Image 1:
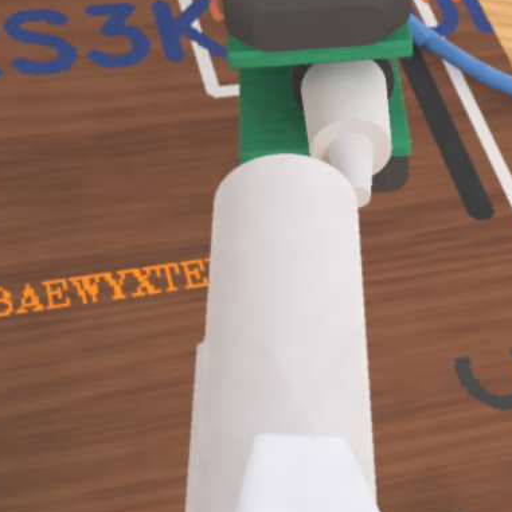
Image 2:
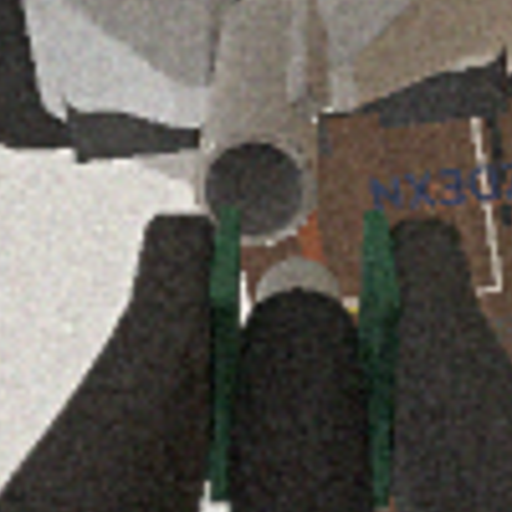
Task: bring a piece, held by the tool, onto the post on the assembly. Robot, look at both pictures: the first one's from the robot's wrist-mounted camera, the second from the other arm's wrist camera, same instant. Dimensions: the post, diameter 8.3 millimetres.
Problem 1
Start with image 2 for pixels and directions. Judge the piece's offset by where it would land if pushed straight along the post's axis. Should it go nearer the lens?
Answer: No

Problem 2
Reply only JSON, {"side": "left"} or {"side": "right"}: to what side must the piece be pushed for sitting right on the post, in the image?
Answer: {"side": "right"}

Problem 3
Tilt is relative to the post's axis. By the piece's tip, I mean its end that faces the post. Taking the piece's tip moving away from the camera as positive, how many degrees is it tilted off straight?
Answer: 1.9°
